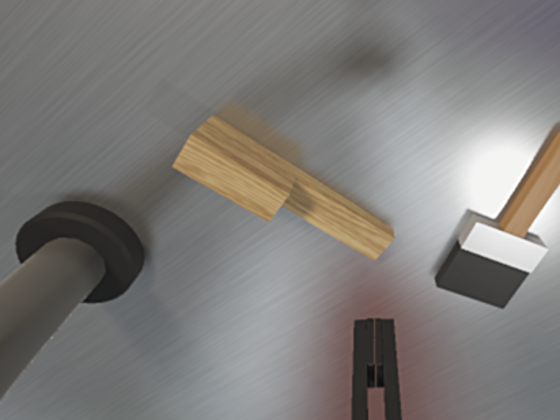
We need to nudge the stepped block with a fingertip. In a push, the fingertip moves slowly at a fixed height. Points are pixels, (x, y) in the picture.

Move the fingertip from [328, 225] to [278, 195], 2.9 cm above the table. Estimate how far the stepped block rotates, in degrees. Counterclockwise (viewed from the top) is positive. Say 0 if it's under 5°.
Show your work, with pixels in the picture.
In the picture, it goes mostly left.
The center of mass is at [272, 183]. Projected to the push's height, it's at [268, 191].
The push's line passes through the center of mass.
Pushing left, through the center of mass, slides it with almost no turn.
Answer: 0
